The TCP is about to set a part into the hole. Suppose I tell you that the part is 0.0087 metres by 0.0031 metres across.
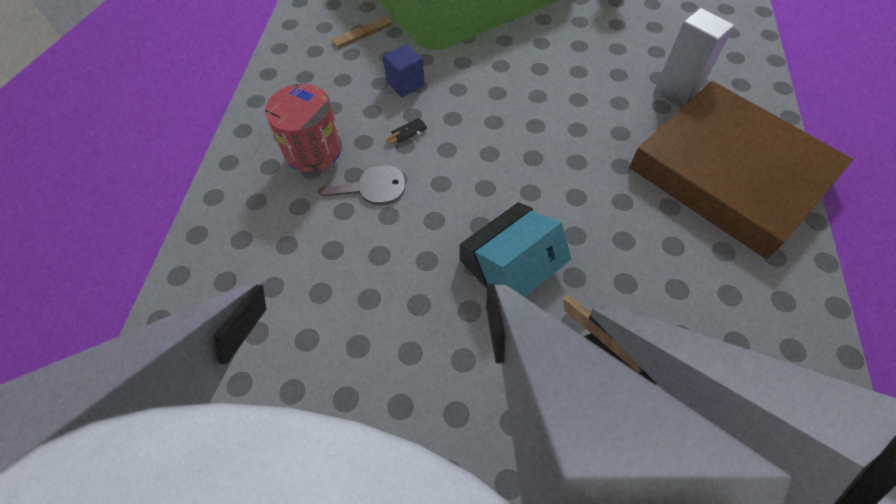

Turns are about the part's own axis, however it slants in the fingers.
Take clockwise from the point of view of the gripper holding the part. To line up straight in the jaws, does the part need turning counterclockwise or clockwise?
clockwise
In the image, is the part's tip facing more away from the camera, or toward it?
away
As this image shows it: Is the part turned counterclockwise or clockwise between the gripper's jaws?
counterclockwise
